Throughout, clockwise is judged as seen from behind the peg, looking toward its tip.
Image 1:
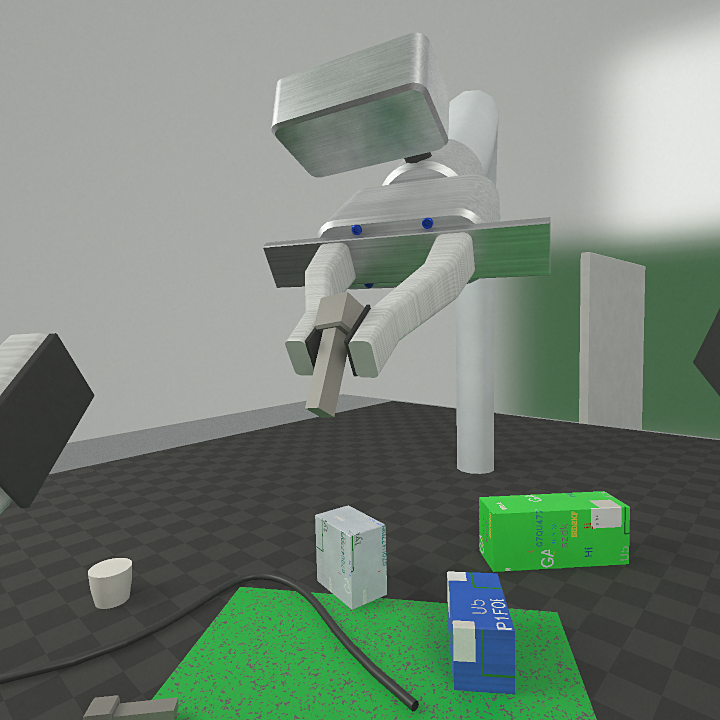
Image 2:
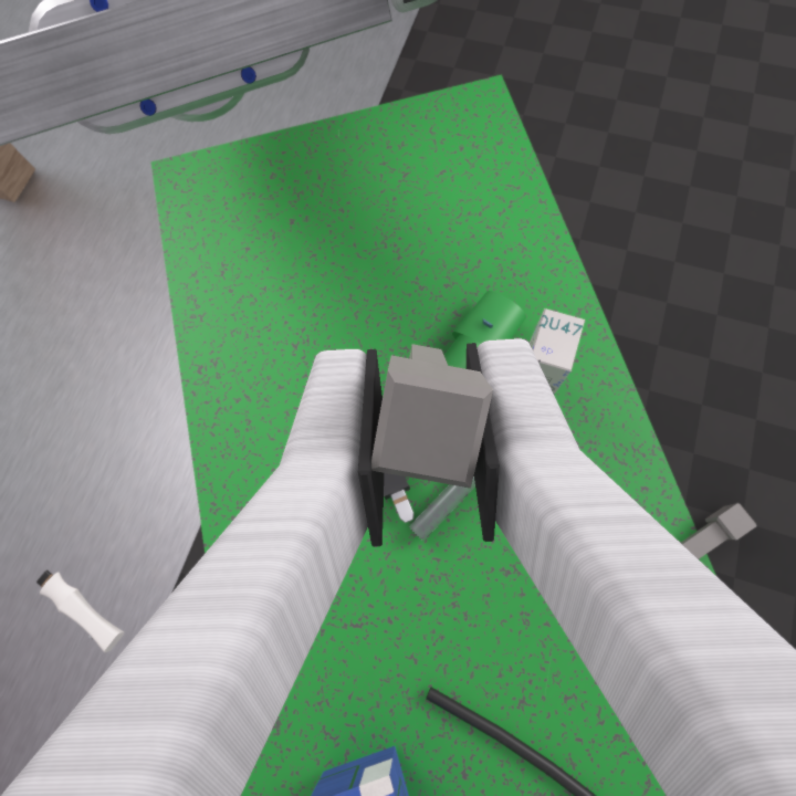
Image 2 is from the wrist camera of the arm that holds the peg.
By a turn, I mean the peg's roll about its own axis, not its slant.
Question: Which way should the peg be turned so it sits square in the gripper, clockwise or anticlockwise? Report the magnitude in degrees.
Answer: 14 degrees anticlockwise
